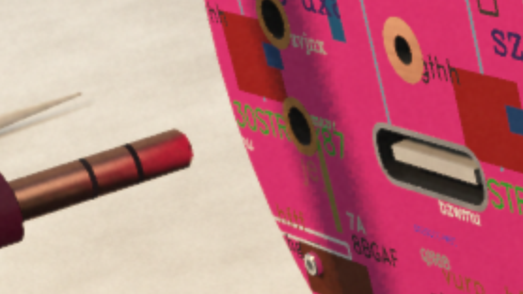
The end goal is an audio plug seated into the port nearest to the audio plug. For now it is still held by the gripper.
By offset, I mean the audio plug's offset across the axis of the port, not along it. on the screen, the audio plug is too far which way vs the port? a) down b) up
b
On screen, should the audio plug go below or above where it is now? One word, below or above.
below
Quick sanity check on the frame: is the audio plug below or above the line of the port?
Above
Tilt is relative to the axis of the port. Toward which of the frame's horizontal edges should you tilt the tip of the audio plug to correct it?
Toward the top edge
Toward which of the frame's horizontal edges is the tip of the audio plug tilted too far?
Toward the bottom edge
